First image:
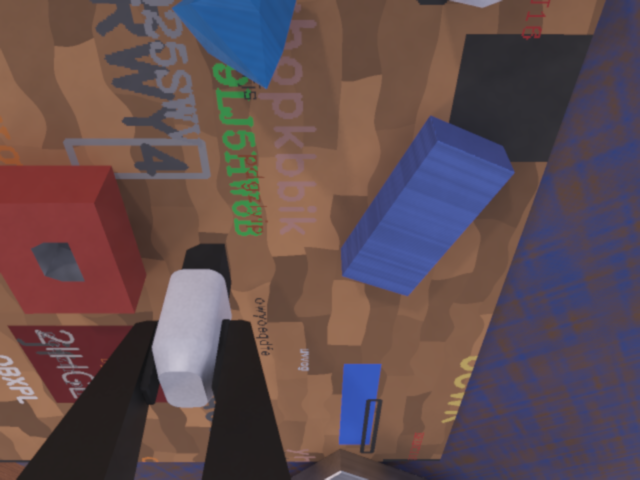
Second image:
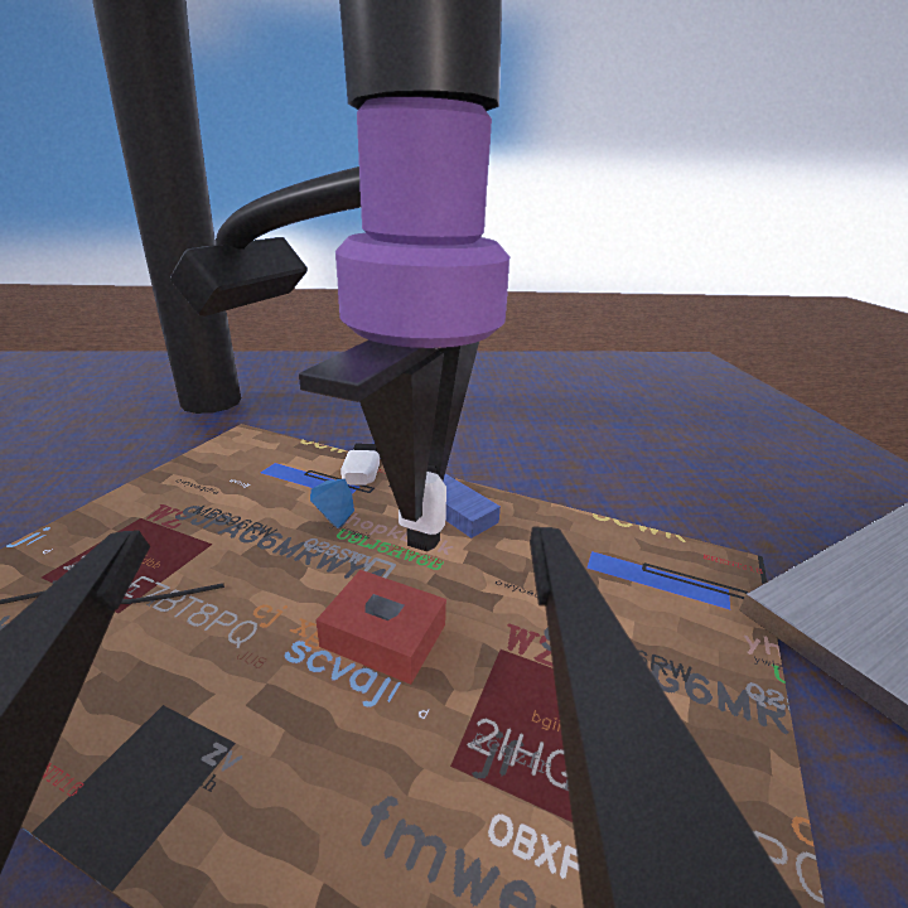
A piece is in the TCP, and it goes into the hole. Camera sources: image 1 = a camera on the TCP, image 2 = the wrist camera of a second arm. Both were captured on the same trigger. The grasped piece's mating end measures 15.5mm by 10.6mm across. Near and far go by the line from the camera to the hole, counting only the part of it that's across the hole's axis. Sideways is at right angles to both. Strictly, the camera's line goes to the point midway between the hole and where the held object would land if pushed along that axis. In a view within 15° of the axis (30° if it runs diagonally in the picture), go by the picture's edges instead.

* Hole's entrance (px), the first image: (57, 262)
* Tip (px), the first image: (209, 263)
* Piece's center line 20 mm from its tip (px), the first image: (197, 320)
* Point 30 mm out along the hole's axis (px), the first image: (14, 351)
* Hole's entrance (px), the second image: (382, 607)
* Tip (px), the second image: (421, 543)
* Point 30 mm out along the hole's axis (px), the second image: (380, 553)
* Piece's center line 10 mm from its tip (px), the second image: (421, 527)
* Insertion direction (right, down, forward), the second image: [-0.04, 0.88, 0.48]
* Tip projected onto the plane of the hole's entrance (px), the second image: (421, 547)
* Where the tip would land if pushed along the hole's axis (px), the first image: (210, 255)

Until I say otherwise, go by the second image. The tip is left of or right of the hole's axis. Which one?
Right

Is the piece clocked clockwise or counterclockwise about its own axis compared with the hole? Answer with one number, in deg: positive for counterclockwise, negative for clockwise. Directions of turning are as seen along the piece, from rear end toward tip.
1

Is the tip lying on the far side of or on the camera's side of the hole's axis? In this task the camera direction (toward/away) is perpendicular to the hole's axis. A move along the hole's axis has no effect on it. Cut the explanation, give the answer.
Far side

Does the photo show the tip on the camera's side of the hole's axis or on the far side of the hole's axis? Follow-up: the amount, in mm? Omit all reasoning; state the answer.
40 mm to the far side

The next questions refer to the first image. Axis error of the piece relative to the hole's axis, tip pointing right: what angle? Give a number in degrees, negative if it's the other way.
0
